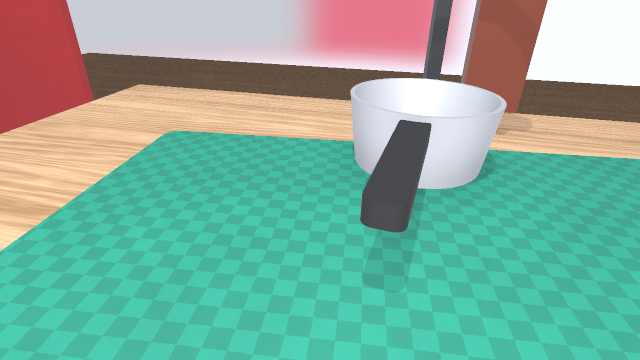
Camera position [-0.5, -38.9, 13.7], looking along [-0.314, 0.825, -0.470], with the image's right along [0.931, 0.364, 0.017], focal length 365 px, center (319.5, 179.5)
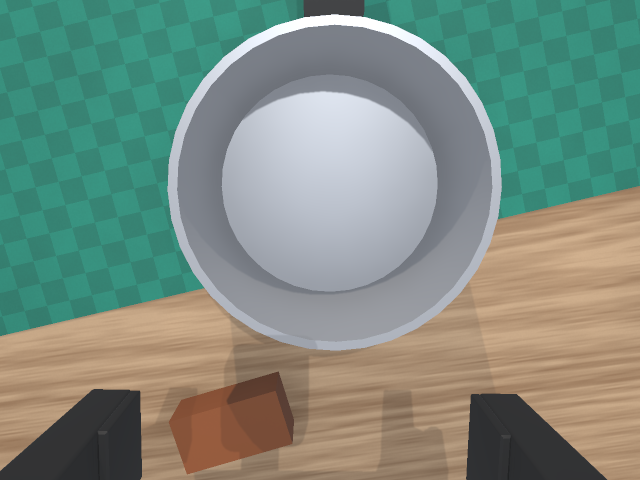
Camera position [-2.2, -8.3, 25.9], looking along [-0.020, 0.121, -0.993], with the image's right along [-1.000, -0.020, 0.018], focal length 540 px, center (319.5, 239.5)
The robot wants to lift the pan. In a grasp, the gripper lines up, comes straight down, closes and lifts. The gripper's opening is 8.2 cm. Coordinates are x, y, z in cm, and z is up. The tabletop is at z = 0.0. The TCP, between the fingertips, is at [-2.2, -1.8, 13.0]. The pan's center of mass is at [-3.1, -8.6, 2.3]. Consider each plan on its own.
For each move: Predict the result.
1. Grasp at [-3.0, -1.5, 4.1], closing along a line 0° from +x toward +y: It slips out as the fingers close.
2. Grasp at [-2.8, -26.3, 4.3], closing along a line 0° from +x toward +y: A finger catches its edge, and pushes it aside.
